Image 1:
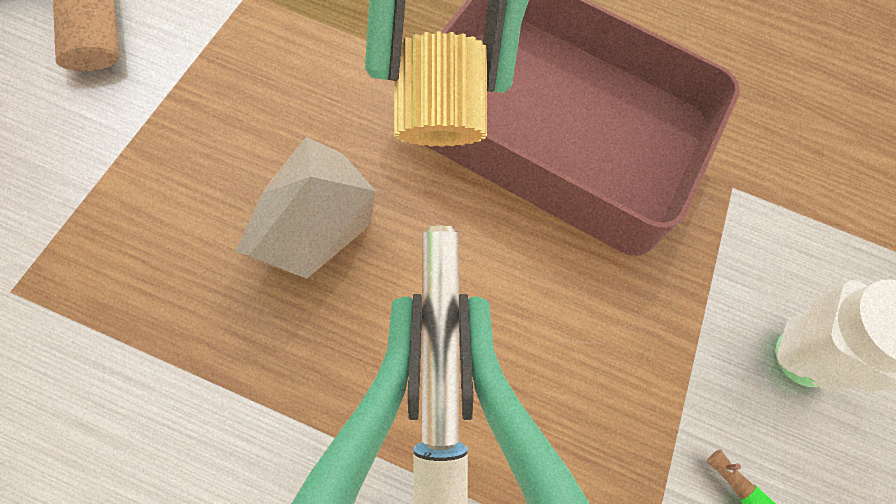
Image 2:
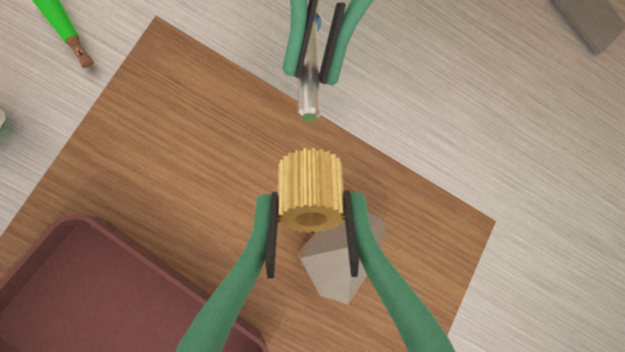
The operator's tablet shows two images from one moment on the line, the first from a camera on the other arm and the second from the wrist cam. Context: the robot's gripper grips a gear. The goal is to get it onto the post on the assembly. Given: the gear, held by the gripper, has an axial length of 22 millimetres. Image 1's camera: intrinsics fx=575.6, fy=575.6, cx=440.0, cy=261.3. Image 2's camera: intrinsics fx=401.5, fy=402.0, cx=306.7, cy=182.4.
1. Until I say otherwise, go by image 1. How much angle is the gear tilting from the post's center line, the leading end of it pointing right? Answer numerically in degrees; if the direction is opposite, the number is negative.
0
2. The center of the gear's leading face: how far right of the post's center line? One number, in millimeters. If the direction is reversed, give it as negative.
0.0
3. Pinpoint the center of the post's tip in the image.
(440, 226)
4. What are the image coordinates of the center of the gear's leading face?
(440, 136)
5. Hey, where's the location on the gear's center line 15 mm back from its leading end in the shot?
(440, 79)
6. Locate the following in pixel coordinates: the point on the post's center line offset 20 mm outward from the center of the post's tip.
(440, 149)
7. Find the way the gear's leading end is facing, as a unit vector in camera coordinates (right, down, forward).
[0.00, 1.00, -0.02]
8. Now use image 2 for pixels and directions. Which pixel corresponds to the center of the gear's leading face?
(310, 166)
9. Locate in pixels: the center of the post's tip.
(309, 117)
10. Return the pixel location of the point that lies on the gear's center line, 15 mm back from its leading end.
(310, 200)
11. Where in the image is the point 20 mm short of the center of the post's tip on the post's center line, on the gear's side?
(310, 158)
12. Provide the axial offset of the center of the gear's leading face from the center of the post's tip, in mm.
23.5 mm
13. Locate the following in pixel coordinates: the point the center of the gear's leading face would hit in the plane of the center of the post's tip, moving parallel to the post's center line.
(309, 117)
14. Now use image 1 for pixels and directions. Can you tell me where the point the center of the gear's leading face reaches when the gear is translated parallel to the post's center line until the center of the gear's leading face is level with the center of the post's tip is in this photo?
(440, 226)
